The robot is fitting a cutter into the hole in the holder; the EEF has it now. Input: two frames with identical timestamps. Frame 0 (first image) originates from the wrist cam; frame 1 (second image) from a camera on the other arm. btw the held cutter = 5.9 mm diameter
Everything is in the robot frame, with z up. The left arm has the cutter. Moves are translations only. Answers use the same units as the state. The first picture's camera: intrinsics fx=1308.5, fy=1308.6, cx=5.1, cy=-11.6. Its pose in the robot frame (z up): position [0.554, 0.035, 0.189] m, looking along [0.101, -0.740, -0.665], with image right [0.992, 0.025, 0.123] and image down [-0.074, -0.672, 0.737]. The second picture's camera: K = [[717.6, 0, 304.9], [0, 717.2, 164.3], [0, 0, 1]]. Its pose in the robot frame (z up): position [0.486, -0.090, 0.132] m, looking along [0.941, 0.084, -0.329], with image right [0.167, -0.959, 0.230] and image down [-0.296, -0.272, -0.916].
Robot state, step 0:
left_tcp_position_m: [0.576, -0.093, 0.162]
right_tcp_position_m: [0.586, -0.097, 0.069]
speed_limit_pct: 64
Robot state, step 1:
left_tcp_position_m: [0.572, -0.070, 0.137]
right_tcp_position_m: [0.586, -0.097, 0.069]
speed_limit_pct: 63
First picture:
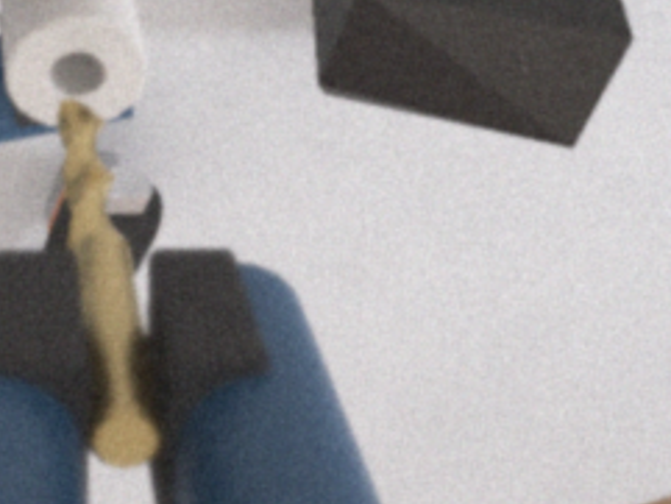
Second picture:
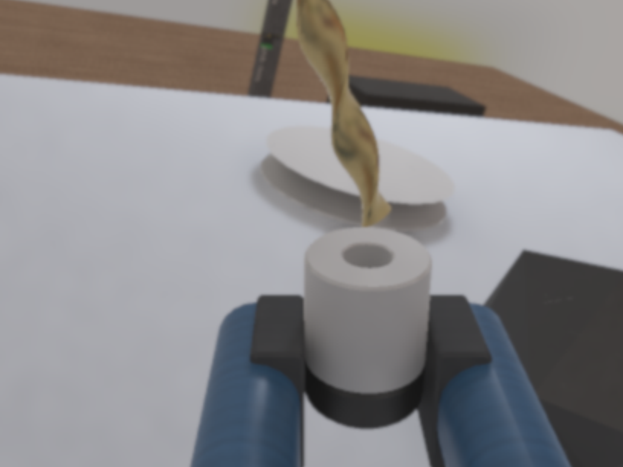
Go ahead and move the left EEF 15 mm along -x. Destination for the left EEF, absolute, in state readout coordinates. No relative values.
[0.557, -0.070, 0.137]
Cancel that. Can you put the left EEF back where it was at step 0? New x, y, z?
[0.576, -0.093, 0.162]
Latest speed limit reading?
63%
